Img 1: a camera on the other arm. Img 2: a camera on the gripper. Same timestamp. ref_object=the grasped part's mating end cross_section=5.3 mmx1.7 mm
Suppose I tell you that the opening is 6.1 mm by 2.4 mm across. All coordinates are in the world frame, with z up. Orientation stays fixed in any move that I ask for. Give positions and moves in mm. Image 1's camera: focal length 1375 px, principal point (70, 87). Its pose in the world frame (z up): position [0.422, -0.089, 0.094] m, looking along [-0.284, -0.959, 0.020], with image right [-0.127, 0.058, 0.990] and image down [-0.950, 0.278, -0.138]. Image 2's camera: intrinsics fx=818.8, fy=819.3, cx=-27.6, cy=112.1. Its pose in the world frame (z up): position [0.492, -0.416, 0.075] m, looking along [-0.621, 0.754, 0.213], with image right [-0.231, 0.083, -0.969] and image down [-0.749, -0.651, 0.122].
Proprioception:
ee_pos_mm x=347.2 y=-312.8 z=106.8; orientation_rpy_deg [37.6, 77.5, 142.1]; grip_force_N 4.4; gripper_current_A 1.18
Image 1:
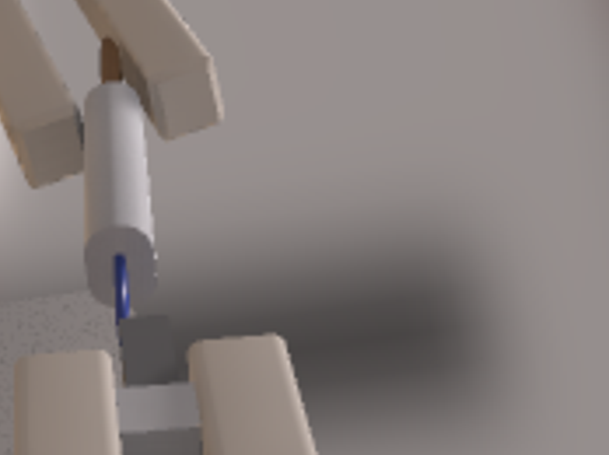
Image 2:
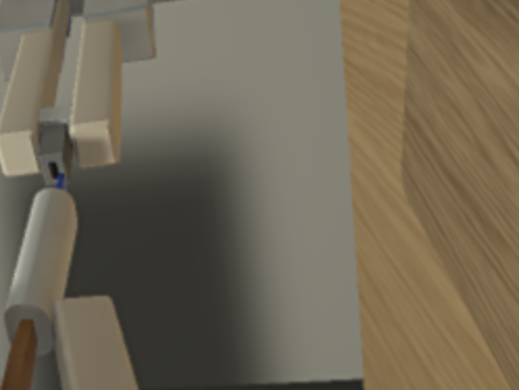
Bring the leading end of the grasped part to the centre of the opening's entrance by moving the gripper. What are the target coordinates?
x=347.3 y=-308.7 z=109.3

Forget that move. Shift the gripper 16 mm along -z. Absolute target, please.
x=347.2 y=-312.8 z=90.8
